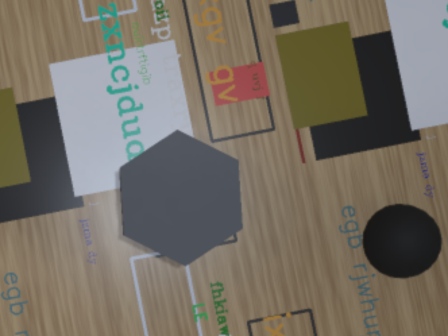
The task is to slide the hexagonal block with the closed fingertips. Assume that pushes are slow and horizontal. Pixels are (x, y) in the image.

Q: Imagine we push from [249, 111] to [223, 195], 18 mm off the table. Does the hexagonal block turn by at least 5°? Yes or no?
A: Yes
